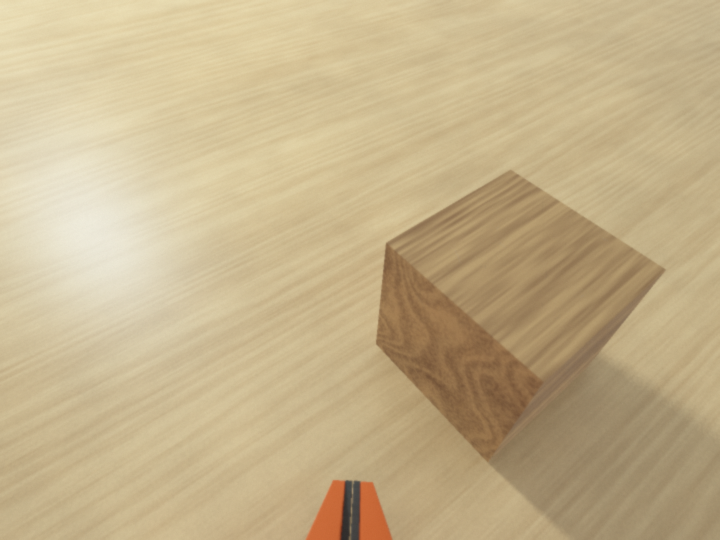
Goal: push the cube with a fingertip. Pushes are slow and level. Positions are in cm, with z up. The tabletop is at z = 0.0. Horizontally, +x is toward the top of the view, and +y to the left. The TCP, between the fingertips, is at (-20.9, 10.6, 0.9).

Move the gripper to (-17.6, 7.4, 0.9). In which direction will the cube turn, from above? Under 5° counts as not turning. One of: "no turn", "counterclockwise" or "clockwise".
no turn

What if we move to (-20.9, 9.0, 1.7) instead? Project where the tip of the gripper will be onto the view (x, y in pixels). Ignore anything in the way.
(420, 483)
